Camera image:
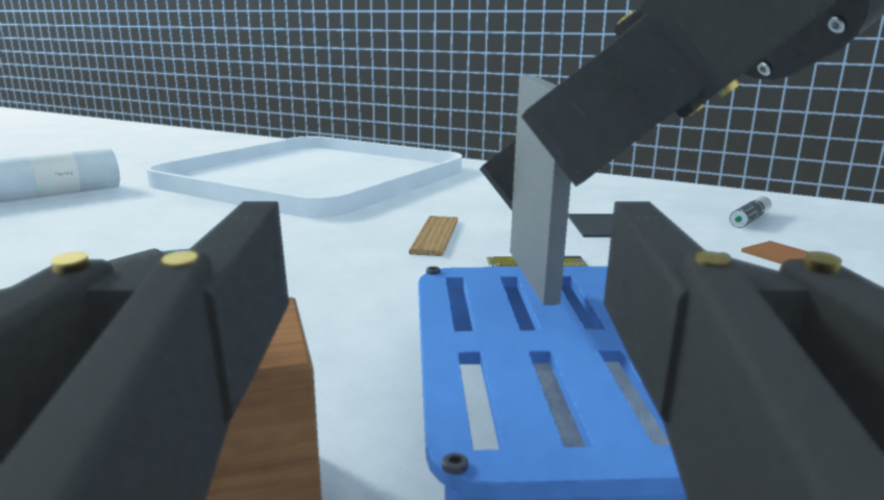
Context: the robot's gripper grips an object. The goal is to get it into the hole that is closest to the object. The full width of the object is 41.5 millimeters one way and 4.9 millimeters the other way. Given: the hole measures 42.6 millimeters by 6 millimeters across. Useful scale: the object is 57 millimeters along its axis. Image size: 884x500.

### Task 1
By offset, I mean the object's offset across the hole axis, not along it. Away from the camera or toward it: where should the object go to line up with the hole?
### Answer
Away from it
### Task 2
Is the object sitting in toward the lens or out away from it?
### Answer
in
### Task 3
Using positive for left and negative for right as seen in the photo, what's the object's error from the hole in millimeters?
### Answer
-3.8 mm
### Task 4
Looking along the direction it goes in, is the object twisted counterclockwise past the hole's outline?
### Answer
Yes.
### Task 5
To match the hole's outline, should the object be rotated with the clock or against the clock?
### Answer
with
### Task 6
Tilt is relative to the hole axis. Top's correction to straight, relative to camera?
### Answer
2° away from the camera.
